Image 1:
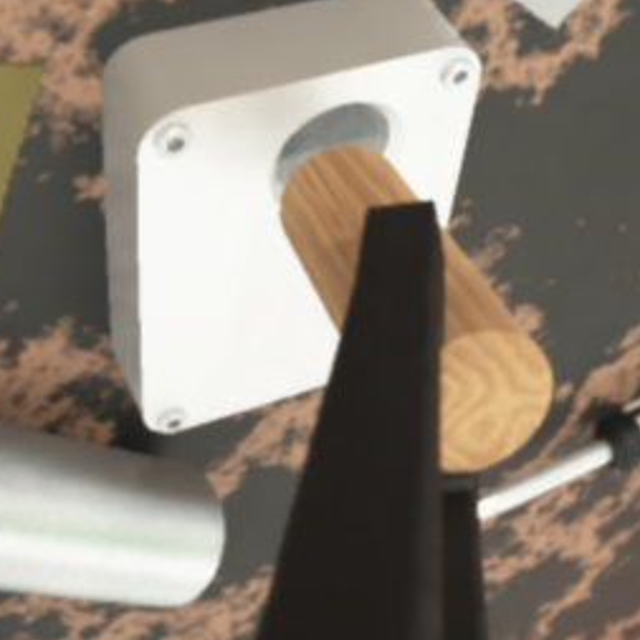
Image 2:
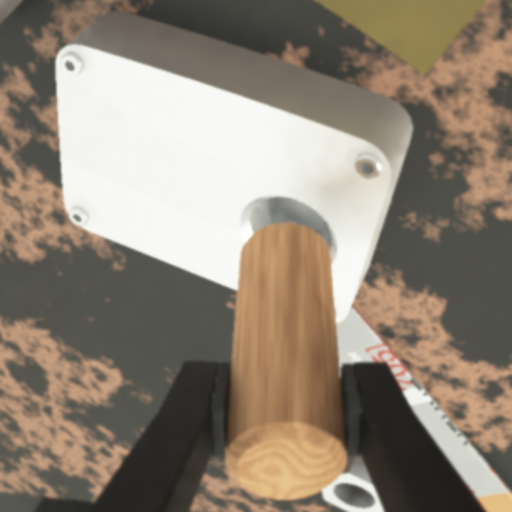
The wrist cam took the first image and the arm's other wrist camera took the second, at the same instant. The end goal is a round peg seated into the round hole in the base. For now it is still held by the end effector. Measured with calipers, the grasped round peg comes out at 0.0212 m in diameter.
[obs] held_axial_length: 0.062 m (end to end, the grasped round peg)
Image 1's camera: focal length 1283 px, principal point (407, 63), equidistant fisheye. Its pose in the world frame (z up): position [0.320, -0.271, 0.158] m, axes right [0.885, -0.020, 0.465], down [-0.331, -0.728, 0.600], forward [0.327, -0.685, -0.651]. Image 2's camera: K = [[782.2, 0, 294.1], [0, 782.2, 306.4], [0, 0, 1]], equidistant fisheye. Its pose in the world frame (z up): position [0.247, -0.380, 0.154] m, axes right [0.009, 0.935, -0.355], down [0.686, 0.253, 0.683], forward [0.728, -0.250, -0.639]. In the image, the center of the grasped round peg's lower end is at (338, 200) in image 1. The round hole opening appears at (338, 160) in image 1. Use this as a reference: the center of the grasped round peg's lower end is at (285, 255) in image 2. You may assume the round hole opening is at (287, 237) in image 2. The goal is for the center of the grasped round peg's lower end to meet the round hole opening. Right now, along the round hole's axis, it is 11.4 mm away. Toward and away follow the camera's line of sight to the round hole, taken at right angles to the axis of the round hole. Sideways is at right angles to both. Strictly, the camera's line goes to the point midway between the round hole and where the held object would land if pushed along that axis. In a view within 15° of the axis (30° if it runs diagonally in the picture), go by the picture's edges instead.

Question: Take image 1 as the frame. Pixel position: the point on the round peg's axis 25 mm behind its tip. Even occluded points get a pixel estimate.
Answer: (385, 271)
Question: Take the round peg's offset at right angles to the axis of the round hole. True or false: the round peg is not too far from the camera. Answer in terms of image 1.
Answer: True
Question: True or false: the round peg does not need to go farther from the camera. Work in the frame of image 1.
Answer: False
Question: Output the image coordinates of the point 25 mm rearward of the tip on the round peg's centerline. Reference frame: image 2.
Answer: (285, 327)
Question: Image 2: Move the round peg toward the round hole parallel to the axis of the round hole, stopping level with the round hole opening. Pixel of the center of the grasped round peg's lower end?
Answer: (302, 225)
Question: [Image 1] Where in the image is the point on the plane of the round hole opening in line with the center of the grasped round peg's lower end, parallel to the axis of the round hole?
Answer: (309, 155)
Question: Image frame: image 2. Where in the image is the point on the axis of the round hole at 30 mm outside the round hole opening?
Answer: (238, 321)
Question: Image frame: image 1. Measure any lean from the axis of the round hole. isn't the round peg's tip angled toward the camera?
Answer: no
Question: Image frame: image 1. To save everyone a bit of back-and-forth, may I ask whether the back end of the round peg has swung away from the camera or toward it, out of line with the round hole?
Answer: Toward
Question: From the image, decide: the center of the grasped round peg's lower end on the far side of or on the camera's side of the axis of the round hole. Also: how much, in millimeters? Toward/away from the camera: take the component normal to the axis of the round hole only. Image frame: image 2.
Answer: 6.2 mm to the camera's side
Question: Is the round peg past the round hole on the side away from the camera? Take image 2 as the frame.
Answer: No
